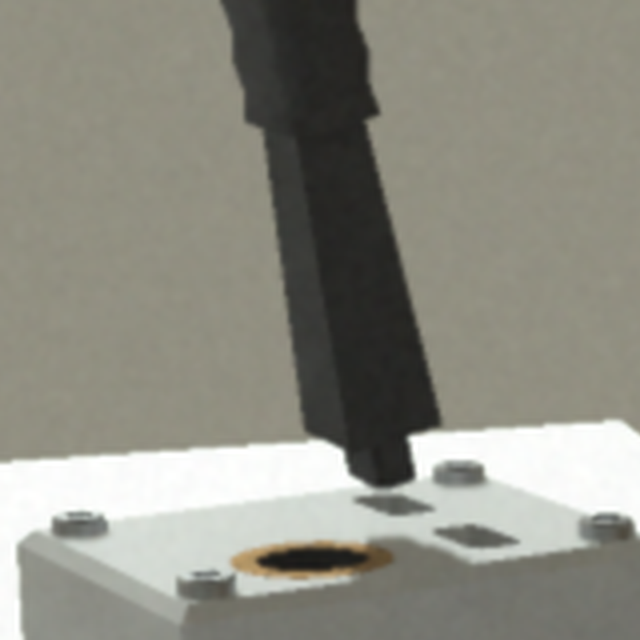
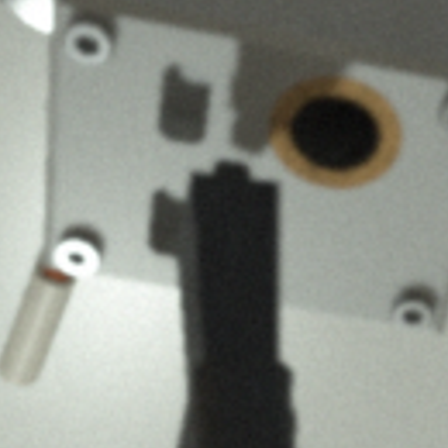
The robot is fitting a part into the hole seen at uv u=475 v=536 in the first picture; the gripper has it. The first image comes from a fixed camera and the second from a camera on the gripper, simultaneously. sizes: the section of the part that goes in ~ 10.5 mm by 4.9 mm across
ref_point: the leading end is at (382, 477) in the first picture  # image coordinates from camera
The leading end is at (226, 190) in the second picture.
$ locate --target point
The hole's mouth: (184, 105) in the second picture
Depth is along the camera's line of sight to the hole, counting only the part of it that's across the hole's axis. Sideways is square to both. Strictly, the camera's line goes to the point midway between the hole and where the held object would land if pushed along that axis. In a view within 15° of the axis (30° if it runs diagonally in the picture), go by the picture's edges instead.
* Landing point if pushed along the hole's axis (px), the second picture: (233, 164)
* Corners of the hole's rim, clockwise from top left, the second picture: (163, 61), (213, 70), (204, 147), (156, 138)
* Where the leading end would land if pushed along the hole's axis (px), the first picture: (384, 531)
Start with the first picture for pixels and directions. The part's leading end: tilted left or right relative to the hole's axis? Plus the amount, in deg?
9° right
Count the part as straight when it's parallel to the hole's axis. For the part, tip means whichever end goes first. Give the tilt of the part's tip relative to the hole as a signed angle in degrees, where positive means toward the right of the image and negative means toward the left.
+9°
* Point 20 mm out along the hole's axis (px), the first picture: (471, 354)
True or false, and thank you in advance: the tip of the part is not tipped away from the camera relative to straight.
False
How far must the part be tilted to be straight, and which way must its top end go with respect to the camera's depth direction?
5 degrees, top end away from the camera
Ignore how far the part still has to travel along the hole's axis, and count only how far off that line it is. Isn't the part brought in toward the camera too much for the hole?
No
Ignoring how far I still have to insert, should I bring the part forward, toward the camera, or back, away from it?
I should bring it forward.
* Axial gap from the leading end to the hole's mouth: 6.1 mm
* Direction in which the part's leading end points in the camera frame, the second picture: [-0.17, -0.63, 0.76]
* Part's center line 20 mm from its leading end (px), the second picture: (230, 290)
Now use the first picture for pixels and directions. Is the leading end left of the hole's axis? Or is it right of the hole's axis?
Left
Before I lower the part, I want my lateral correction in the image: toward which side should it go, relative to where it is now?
The right.
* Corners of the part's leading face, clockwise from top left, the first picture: (345, 474), (383, 462), (420, 480), (381, 492)
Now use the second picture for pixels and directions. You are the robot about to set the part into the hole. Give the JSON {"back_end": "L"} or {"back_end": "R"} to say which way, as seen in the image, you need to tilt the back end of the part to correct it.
{"back_end": "L"}
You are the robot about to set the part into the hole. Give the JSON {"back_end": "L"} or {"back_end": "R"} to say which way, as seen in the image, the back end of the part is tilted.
{"back_end": "R"}
